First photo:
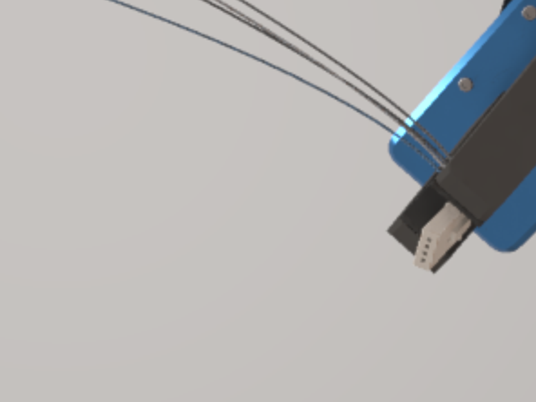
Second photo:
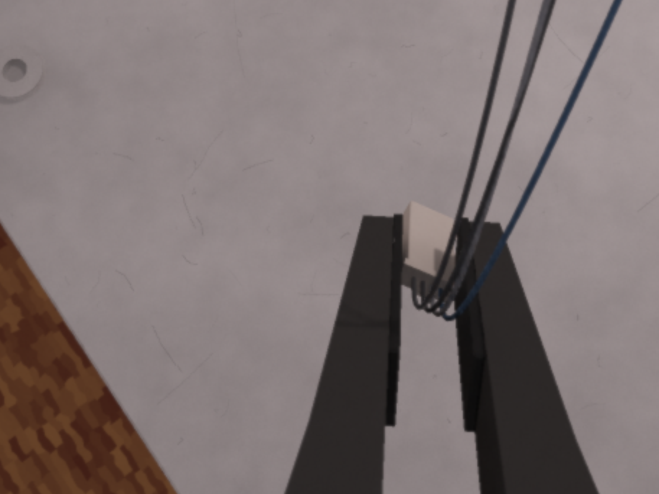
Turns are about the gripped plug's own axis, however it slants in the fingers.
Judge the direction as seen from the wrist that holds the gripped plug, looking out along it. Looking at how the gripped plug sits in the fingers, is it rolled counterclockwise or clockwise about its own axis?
Clockwise

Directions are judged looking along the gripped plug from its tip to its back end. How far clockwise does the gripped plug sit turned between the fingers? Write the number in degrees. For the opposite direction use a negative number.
-23

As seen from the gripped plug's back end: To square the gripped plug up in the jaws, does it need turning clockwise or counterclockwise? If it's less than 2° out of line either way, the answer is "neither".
Counterclockwise

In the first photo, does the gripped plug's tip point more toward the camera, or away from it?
Toward
